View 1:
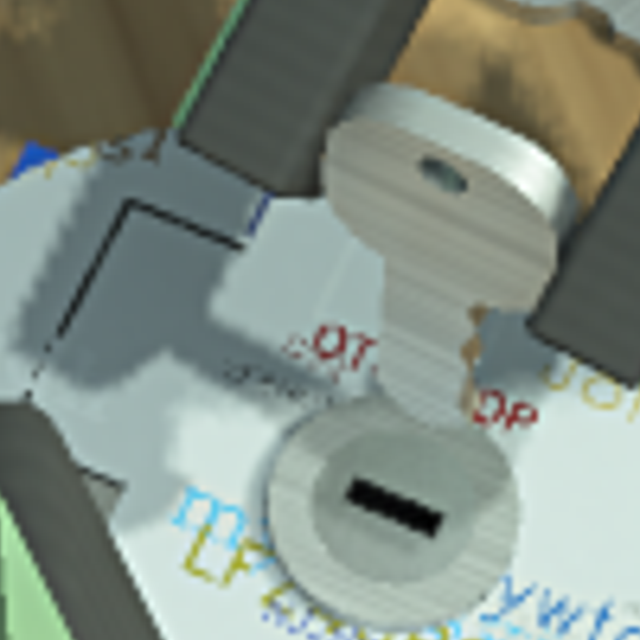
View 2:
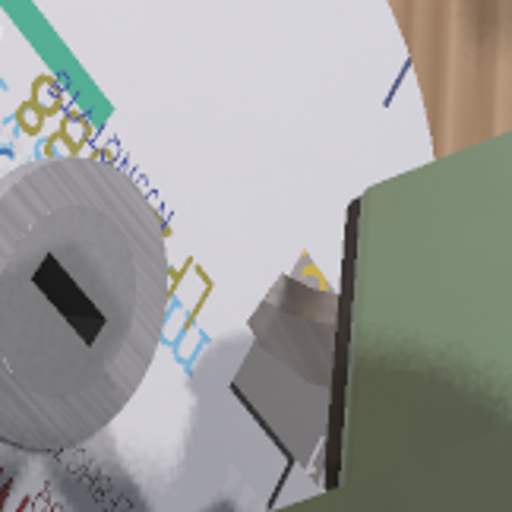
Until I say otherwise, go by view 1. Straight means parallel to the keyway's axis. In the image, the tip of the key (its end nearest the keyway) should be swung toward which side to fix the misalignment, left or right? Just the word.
left
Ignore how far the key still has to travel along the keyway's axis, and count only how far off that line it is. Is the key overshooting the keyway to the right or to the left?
right
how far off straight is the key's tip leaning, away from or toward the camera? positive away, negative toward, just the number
-4°
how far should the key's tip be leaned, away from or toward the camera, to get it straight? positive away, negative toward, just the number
+4°
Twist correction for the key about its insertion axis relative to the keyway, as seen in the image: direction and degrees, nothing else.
counterclockwise 5°
